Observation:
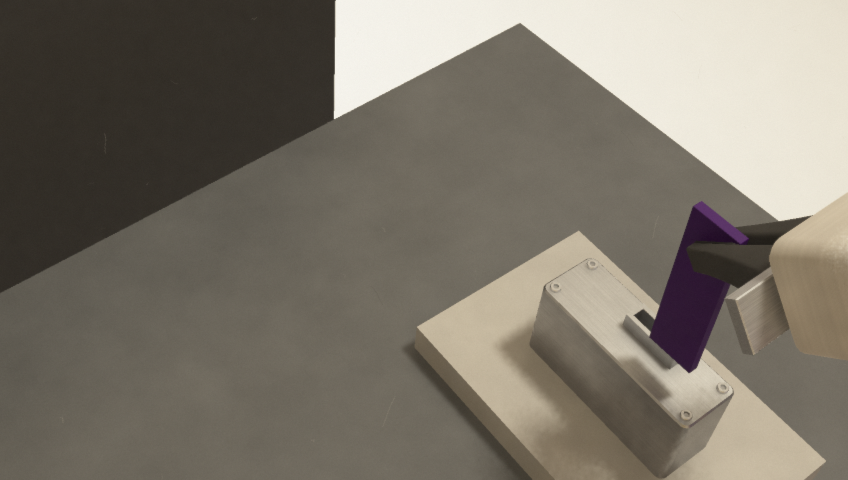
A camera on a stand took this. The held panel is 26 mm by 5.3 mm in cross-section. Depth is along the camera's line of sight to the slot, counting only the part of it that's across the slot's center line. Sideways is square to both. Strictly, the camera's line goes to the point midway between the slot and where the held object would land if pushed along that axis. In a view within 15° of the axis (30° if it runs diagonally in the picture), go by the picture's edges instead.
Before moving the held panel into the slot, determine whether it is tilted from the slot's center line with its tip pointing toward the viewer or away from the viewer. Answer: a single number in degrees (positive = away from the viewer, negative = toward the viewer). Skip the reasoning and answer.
-1.0
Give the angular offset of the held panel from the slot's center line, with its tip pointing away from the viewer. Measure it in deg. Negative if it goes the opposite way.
-1.0
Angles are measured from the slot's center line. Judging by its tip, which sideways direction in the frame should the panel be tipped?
Left
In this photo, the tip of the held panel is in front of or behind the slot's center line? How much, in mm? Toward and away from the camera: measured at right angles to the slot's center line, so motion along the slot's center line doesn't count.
in front, 17.6 mm
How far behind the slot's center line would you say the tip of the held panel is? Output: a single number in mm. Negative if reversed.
-17.6
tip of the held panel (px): [672, 352]
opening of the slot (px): [658, 330]
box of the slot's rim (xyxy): [633, 308, 683, 353]
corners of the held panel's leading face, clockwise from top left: [648, 337], [656, 332], [696, 368], [688, 373]
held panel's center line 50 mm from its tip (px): [697, 285]
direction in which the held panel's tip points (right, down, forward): [-0.05, 0.66, 0.75]
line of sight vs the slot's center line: 38.4°
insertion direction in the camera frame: [-0.07, 0.64, 0.77]
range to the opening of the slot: 55.7 cm
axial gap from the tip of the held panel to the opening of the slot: 11.1 mm
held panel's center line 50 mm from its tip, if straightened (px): [700, 288]
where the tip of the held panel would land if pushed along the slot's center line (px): [666, 365]
